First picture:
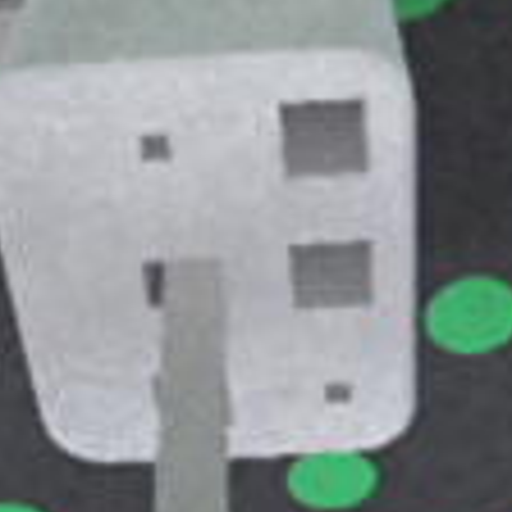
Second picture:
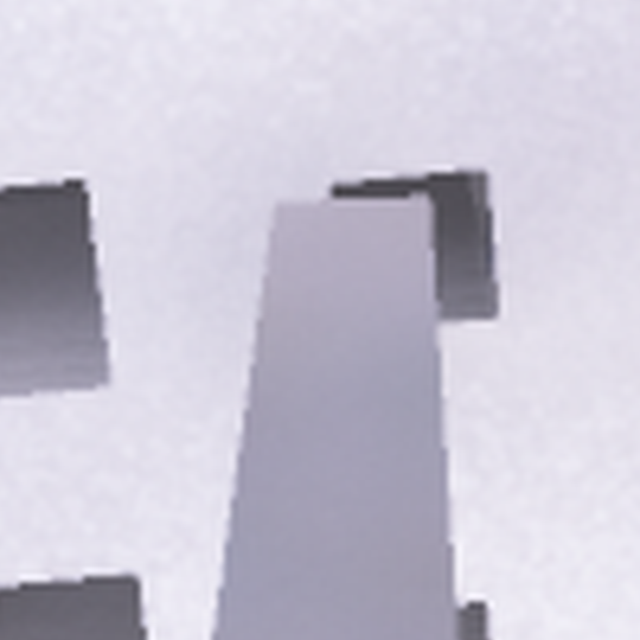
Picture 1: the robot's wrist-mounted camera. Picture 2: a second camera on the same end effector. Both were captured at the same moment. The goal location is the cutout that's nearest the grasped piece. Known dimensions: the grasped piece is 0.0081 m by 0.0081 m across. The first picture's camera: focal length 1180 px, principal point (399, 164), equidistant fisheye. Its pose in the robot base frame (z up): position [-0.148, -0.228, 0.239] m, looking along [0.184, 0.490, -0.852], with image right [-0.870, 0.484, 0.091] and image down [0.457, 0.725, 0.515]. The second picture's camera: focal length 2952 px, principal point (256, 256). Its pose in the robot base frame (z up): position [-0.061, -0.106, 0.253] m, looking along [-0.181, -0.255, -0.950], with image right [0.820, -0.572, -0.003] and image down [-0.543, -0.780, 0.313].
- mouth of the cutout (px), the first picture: (173, 284)
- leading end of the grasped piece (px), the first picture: (195, 281)
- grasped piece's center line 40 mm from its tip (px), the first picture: (193, 498)
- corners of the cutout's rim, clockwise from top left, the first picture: (140, 261), (199, 259), (205, 305), (148, 308)
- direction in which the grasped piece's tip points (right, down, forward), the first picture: [-0.12, -0.56, 0.82]
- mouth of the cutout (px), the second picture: (415, 251)
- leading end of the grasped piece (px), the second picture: (355, 273)
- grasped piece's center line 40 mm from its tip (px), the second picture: (346, 543)
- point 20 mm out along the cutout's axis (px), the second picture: (435, 386)
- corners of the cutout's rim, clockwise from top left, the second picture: (328, 184), (487, 167), (500, 318), (344, 333)
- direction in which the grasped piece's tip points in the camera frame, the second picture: [0.04, -0.26, 0.96]
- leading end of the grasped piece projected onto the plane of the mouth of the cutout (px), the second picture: (354, 270)
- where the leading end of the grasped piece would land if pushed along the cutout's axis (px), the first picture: (195, 279)

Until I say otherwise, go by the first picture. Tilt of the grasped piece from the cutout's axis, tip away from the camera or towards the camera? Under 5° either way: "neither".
neither

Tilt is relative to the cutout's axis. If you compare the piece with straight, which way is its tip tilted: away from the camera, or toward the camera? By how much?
Toward the camera, 3 degrees

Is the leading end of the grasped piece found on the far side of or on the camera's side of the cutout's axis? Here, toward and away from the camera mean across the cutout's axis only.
camera's side

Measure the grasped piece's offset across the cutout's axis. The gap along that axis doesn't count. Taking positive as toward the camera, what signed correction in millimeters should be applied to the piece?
-1 mm

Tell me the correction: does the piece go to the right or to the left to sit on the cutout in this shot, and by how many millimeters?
To the left, 3 millimeters

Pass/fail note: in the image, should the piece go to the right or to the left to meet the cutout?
To the left

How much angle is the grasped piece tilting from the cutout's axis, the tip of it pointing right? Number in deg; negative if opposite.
-2

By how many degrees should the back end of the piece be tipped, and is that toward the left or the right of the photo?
2°, toward the left.
